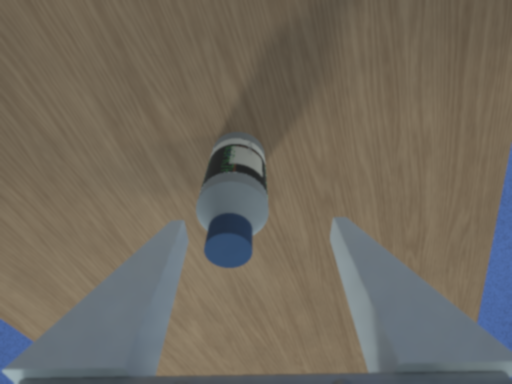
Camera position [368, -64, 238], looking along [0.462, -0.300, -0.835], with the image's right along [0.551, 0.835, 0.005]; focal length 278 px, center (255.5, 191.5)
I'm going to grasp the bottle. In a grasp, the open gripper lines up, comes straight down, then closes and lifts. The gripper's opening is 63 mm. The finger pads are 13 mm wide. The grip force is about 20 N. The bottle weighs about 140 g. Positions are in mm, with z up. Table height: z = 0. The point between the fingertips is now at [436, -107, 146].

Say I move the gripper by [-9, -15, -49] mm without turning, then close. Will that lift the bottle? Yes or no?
No

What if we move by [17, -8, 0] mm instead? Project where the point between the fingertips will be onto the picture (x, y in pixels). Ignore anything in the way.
[263, 258]

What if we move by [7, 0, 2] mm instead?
[267, 241]

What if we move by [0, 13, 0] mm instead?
[285, 216]

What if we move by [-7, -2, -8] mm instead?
[245, 208]

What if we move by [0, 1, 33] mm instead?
[262, 293]

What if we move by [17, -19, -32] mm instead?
[247, 224]

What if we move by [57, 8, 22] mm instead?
[341, 332]

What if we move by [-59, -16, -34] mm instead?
[157, 112]
